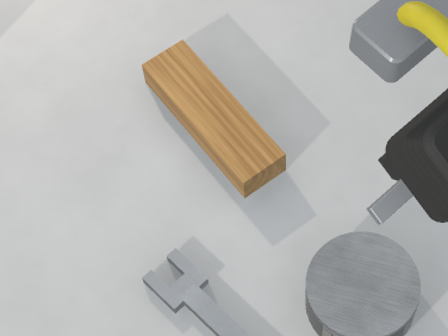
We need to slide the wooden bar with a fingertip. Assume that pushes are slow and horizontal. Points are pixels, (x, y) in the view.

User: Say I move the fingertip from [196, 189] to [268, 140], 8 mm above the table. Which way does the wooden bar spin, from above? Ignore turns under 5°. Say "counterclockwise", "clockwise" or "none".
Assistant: counterclockwise
